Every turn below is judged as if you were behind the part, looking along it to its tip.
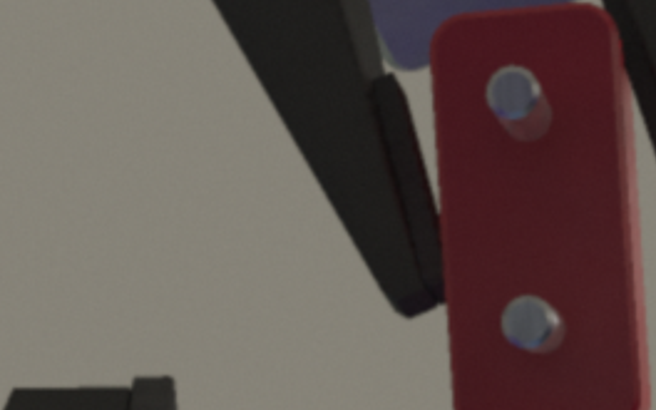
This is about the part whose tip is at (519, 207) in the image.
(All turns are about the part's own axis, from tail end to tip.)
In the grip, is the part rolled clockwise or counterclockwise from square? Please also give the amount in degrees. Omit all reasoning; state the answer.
18° counterclockwise
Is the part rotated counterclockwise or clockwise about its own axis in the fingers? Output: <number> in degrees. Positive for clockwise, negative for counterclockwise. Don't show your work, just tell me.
-18
